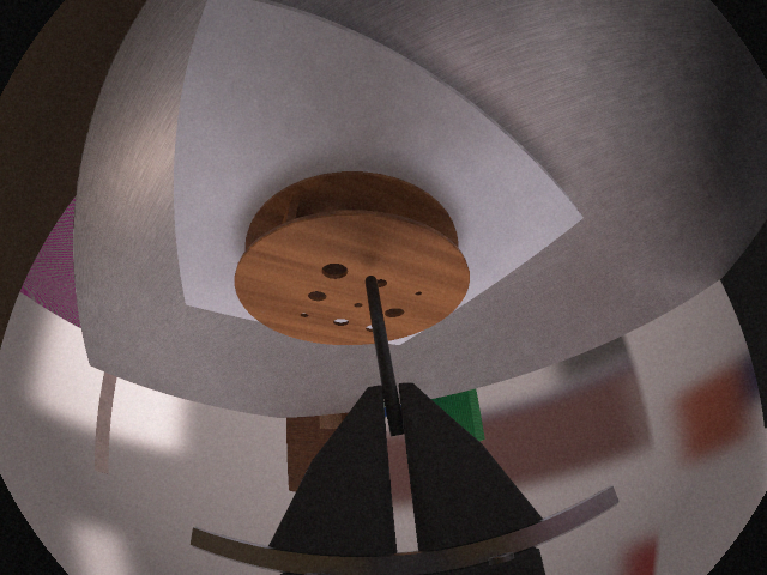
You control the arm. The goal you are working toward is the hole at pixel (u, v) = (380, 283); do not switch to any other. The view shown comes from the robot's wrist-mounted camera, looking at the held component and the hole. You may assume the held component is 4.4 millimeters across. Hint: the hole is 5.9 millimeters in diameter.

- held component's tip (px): [370, 276]
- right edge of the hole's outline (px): [387, 282]
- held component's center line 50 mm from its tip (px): [395, 418]
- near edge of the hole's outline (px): [380, 279]
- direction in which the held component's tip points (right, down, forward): [-0.17, -0.83, 0.54]
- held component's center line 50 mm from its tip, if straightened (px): [381, 420]
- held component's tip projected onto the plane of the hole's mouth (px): [369, 266]

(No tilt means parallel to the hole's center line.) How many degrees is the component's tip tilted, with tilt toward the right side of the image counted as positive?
-5°

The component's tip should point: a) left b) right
b

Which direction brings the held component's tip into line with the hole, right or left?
right

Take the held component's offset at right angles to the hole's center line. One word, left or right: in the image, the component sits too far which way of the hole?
left

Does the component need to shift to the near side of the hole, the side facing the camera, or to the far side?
far

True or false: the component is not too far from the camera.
True
